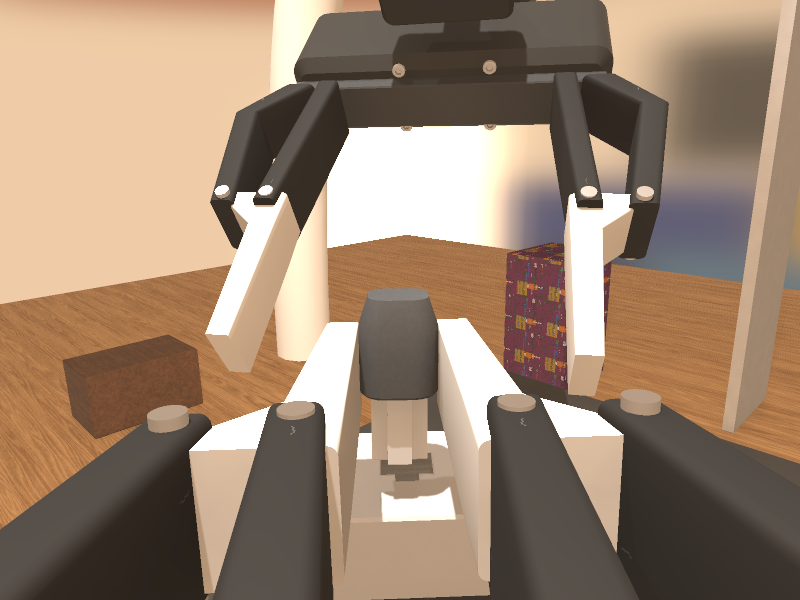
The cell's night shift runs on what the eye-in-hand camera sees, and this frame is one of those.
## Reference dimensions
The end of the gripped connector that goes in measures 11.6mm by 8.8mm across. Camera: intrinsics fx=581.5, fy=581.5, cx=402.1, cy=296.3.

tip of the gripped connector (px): (399, 452)
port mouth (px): (406, 463)
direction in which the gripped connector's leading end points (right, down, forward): [0.01, 0.97, 0.23]
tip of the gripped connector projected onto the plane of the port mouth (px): (399, 480)

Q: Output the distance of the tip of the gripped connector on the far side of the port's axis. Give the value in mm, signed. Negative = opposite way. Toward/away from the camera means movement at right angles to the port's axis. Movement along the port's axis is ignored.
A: -5.3

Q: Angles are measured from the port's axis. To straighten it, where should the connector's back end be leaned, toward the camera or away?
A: It should be leaned toward the camera.

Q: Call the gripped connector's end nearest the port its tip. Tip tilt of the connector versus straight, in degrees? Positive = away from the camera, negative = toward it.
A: -12°

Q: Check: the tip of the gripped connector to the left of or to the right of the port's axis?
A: left

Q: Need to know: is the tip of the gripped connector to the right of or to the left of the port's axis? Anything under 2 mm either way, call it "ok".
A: ok
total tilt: 12 degrees
